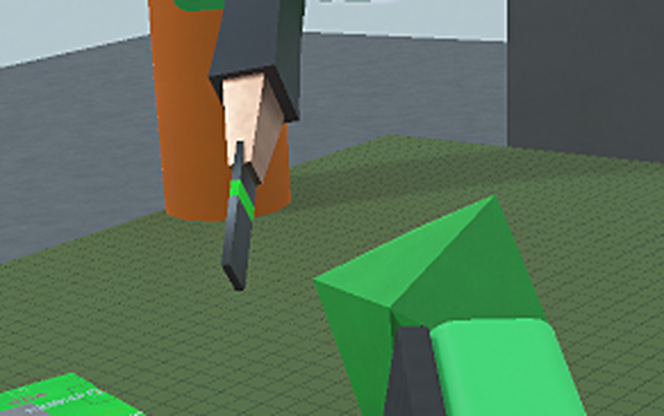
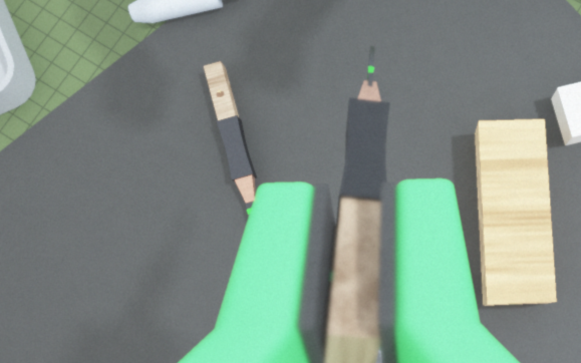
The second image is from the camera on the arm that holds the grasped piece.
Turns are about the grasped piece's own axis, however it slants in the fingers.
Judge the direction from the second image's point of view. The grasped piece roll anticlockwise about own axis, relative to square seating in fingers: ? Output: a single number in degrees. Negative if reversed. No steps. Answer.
-10.0
